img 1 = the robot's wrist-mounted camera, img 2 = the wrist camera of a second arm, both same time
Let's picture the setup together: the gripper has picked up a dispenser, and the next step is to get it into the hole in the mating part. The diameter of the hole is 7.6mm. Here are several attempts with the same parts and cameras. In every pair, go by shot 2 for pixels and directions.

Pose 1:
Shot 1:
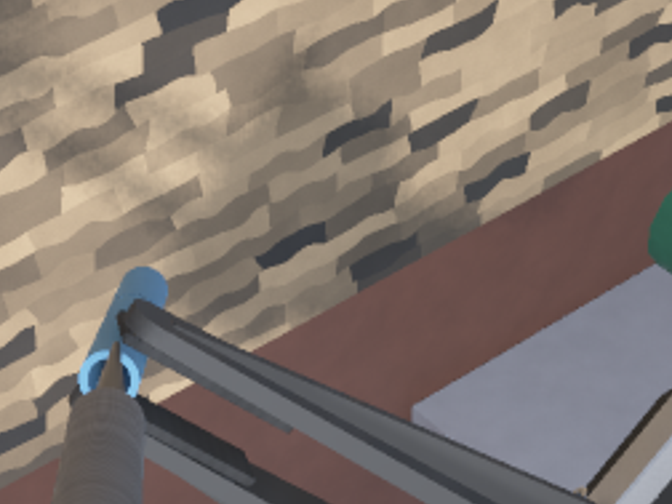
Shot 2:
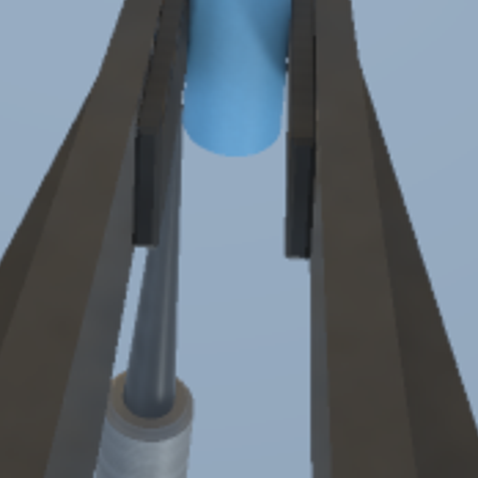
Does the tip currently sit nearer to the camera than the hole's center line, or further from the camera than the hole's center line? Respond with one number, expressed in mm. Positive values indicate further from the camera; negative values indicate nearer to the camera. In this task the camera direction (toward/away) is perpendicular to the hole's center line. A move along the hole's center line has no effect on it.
2.5

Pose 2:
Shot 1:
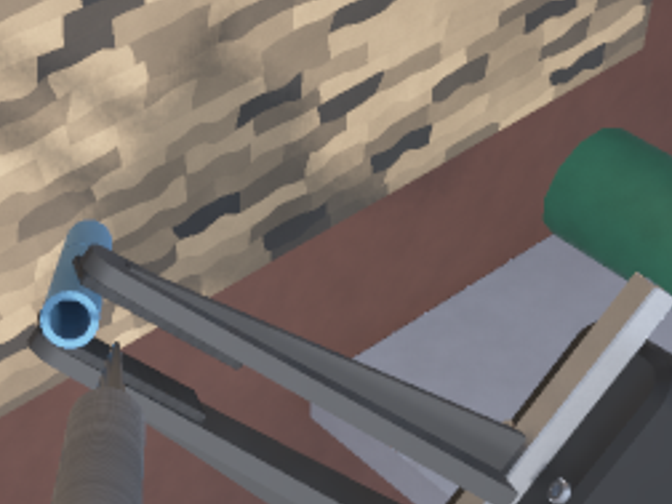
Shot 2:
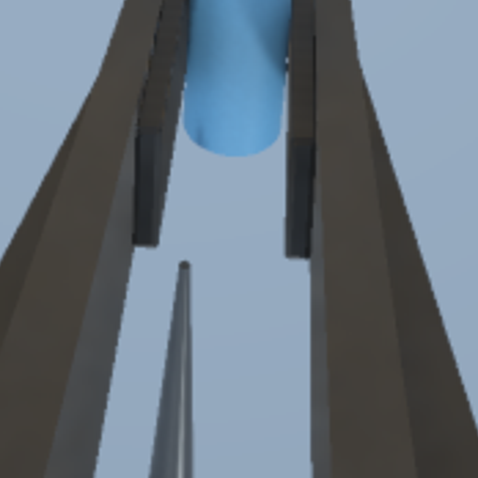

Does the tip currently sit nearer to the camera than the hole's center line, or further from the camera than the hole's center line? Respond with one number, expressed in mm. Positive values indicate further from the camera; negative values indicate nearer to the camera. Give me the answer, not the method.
-7.9

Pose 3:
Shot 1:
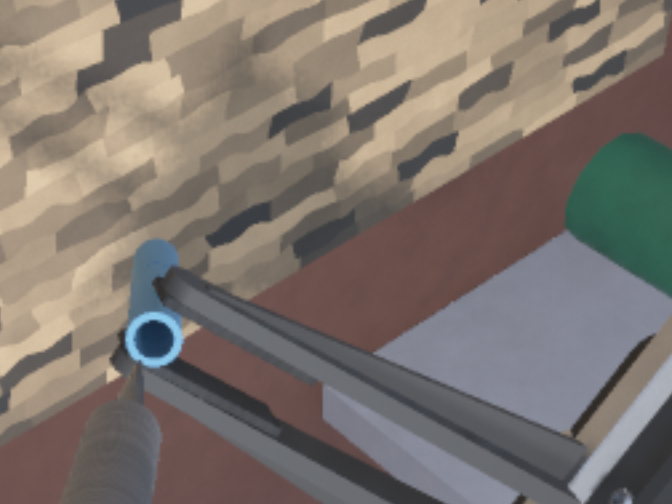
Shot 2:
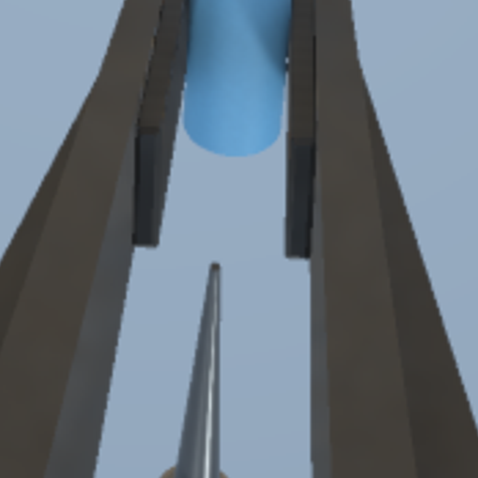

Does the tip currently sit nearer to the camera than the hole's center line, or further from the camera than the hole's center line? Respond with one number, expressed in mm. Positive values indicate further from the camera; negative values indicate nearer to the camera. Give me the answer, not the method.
3.2

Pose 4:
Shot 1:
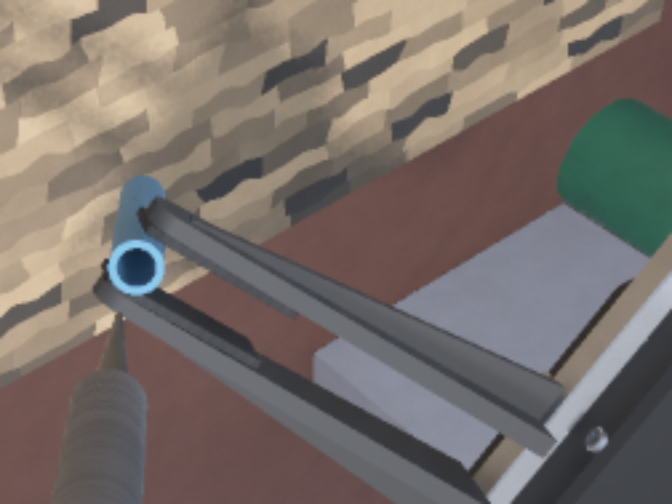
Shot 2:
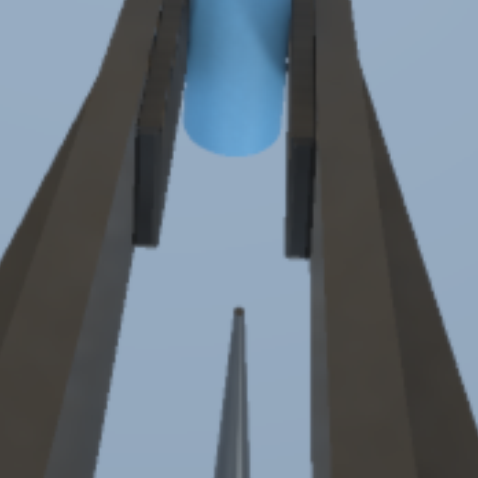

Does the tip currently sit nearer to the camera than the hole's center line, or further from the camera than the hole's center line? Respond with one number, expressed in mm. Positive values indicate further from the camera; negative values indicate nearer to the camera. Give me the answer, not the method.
1.2

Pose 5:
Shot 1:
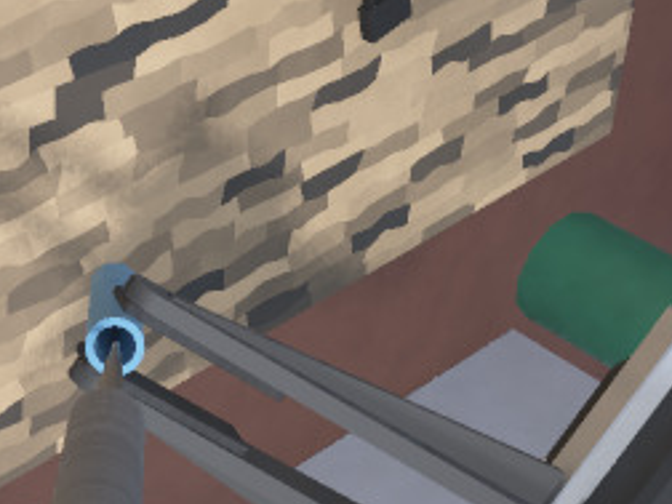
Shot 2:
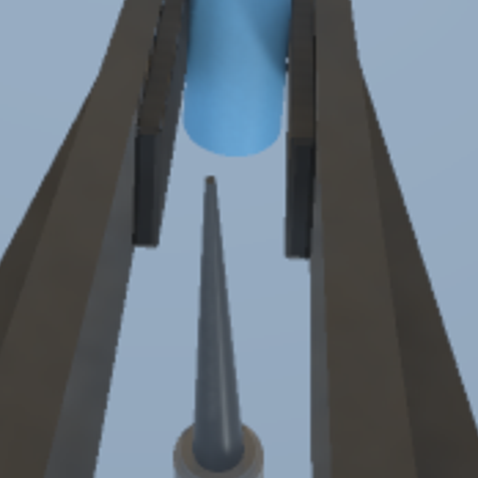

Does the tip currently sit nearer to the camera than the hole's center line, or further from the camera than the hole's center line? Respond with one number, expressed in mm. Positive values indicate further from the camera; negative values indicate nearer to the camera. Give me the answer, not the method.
1.0
